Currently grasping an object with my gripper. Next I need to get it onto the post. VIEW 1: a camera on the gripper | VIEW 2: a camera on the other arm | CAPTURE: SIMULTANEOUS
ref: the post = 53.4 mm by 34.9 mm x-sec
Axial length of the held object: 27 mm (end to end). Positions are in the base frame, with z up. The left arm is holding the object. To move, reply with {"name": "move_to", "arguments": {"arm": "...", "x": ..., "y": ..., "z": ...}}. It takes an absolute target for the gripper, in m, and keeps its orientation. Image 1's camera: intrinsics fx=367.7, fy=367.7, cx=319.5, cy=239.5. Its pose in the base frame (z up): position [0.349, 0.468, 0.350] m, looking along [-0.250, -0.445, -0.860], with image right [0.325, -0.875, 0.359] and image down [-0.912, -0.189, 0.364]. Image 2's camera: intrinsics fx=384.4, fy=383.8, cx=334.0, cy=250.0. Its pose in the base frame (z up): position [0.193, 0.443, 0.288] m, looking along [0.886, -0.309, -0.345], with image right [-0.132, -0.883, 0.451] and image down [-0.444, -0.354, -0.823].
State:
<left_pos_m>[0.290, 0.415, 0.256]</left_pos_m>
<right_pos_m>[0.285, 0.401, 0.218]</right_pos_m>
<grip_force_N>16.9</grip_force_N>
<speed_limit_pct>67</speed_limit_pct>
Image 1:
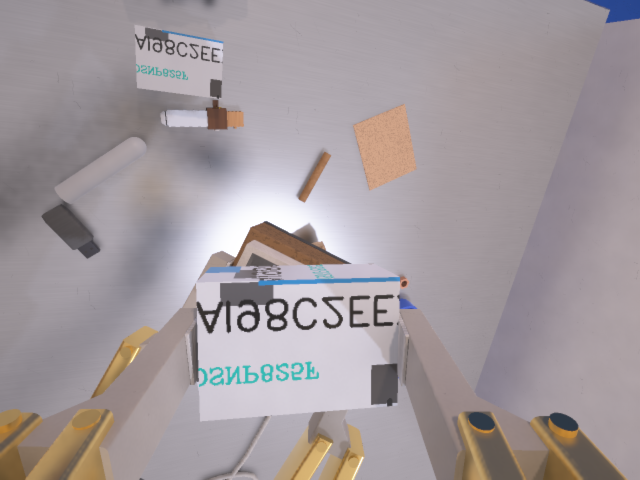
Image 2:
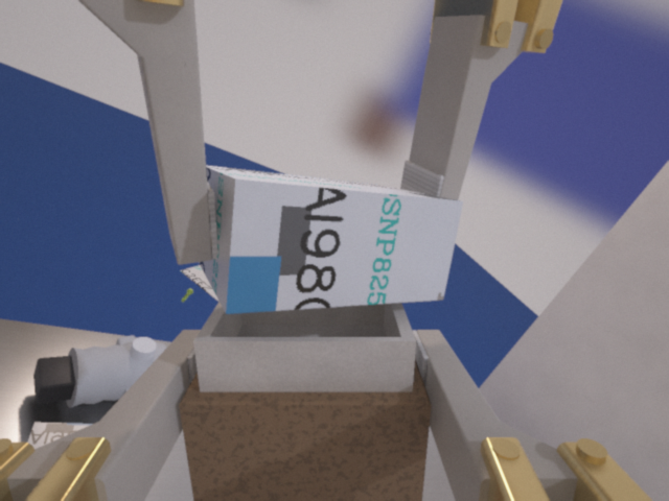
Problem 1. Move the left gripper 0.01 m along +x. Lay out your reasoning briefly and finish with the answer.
Now at [0.290, 0.415, 0.256]
Move by [0.010, 0.000, 0.000]
x: 0.290 + 0.010 = 0.300
y: 0.415 + 0.000 = 0.415
z: 0.256 + 0.000 = 0.256
Final answer: {"name": "move_to", "arguments": {"arm": "left", "x": 0.300, "y": 0.415, "z": 0.256}}
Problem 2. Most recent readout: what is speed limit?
67%
